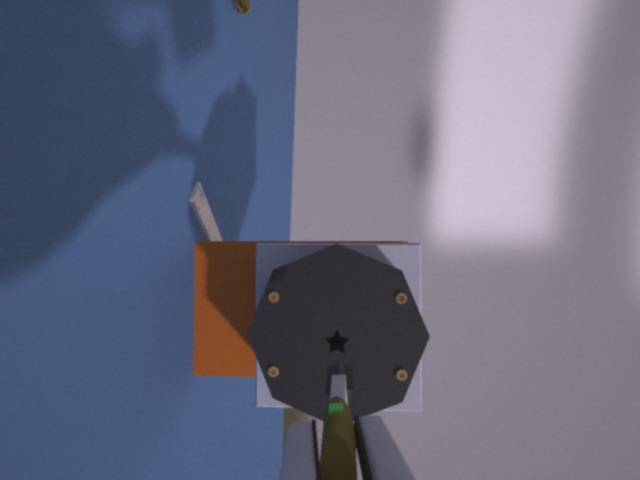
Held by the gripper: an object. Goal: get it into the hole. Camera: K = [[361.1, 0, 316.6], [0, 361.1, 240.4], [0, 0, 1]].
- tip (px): [340, 369]
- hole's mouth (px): [337, 342]
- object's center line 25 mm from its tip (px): [339, 409]
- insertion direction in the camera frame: [0.07, 0.02, 1.00]
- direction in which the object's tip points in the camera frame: [0.07, -0.09, 0.99]

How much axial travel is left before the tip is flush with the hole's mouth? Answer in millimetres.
Hard to tell from nearly end-on: roughly 21 to 38 mm. A look from the side would settle it.
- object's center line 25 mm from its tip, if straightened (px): [339, 399]
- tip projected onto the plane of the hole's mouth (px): [340, 347]

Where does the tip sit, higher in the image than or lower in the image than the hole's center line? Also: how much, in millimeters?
1.8 mm lower

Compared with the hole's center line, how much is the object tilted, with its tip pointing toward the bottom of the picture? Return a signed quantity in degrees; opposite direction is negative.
-7

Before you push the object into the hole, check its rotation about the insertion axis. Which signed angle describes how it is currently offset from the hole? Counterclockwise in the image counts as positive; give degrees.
+4°

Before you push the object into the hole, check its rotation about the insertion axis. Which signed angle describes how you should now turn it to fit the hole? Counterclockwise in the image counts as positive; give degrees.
-4°

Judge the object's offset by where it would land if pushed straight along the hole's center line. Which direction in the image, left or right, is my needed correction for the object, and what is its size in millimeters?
Left, 1.5 mm

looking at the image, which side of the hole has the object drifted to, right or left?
right
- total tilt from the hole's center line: 7°
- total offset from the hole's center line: 2.3 mm
